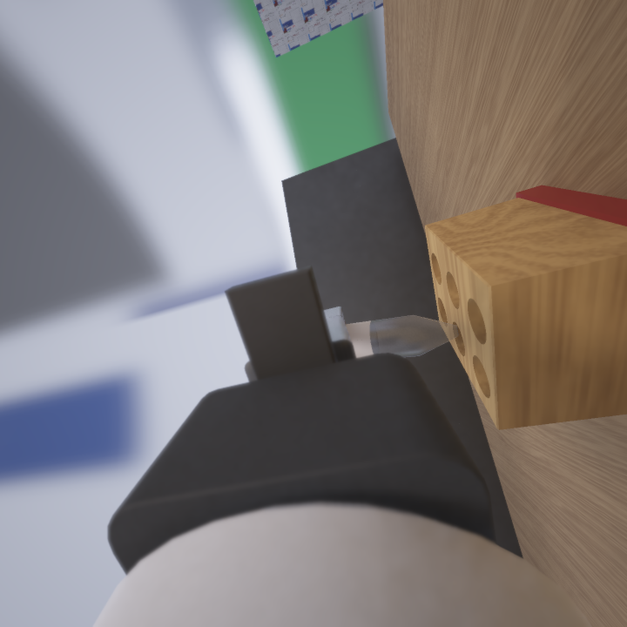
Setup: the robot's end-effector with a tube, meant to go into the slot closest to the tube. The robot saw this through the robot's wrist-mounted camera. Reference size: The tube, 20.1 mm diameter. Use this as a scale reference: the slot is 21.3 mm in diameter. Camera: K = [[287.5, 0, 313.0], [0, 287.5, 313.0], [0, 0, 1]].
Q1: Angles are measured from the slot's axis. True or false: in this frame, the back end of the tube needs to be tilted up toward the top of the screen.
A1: False
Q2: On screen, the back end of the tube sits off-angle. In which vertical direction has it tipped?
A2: Up
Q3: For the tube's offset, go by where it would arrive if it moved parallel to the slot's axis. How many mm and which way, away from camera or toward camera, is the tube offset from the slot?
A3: 3 mm away from the camera.
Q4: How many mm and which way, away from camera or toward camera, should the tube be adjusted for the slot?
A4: 3 mm toward the camera.
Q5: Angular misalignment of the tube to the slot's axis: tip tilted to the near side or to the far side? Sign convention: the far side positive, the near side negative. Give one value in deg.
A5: -8
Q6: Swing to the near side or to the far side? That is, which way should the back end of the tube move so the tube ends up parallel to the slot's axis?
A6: Near side
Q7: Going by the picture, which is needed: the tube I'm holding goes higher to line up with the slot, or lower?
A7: higher
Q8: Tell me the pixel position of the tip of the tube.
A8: (457, 330)
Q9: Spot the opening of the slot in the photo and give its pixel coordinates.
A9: (476, 321)
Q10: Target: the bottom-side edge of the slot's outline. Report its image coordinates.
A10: (483, 344)
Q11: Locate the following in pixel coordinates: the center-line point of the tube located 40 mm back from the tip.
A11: (372, 340)
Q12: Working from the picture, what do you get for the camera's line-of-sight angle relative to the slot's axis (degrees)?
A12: 75°
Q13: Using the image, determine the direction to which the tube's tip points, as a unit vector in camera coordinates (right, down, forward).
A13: [0.91, -0.15, -0.38]
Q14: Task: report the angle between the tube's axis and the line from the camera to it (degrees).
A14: 87°
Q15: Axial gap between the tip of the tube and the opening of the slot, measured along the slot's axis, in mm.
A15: 8 mm
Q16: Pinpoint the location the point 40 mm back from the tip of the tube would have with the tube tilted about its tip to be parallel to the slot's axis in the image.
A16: (372, 348)
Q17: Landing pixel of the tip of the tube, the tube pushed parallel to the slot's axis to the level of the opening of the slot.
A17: (476, 326)
